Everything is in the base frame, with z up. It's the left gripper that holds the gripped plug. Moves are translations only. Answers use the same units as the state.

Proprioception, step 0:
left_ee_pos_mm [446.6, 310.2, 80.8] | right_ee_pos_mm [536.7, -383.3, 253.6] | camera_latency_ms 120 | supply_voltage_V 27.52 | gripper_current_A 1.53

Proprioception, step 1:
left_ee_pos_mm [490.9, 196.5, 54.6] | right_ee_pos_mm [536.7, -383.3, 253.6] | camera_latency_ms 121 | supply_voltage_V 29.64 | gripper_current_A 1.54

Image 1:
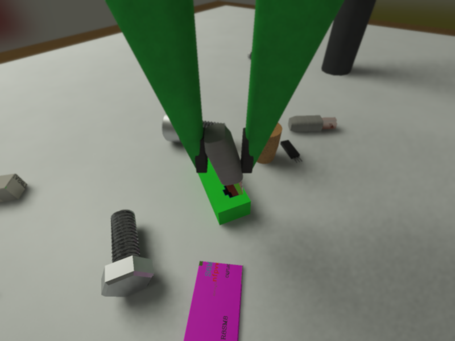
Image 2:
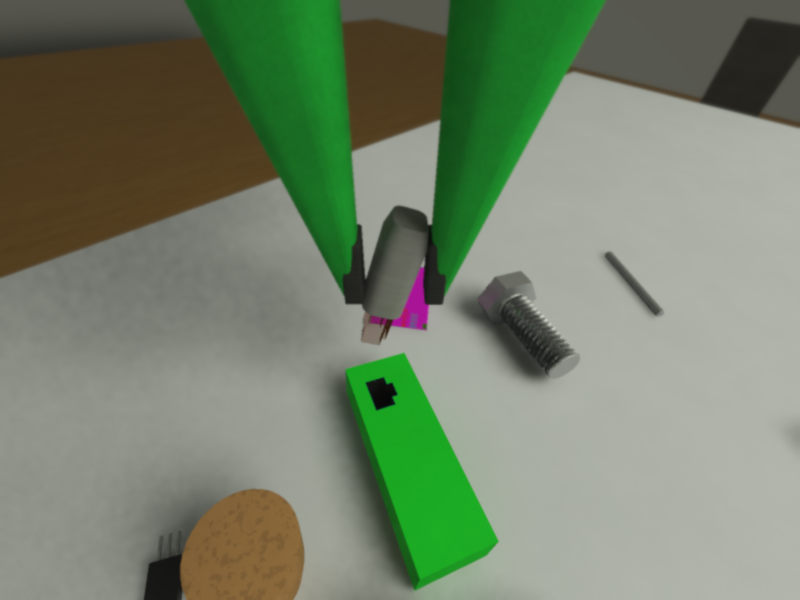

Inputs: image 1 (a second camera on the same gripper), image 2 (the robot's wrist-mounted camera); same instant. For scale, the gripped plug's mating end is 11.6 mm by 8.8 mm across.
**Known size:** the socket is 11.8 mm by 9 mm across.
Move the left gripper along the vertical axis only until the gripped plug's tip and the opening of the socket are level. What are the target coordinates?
[490.9, 196.5, 35.7]
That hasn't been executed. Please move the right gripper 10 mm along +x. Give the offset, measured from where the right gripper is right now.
[10.0, 0.0, 0.0]
